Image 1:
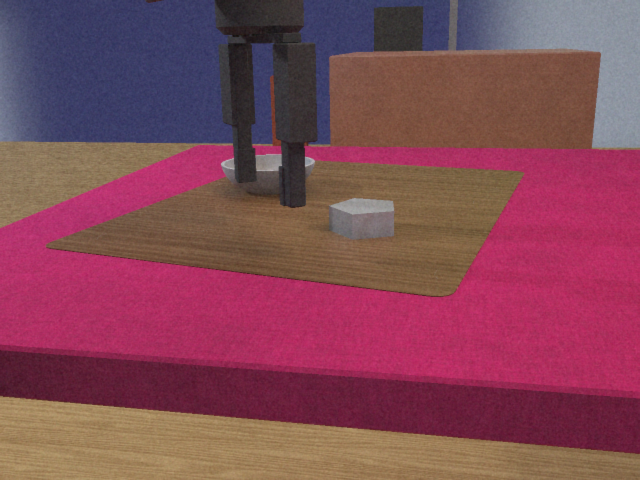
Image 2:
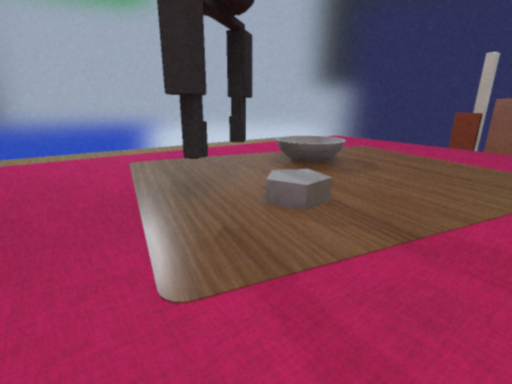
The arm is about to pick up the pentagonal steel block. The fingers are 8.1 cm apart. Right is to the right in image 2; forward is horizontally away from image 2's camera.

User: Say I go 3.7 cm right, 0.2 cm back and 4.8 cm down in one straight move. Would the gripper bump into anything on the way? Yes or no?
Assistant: Yes
